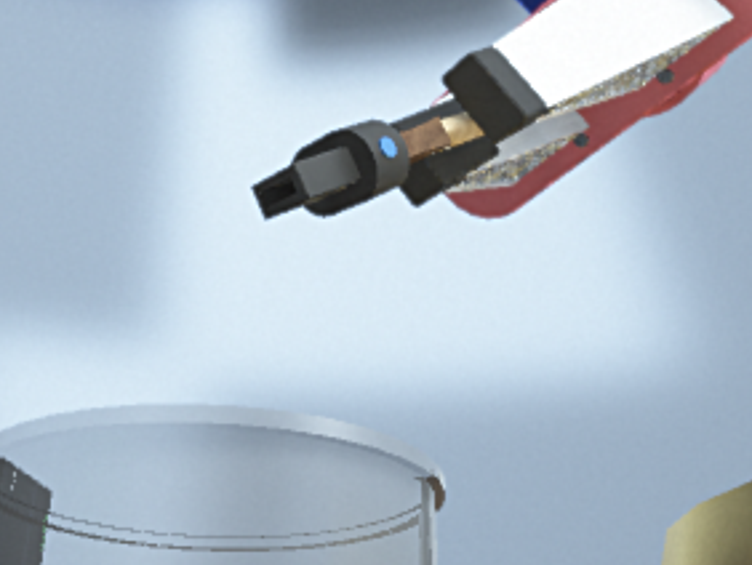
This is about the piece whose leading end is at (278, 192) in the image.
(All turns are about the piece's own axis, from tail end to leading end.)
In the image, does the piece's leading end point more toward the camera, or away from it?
Toward

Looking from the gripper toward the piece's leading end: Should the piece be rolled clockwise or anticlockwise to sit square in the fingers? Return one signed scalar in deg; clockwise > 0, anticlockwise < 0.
13
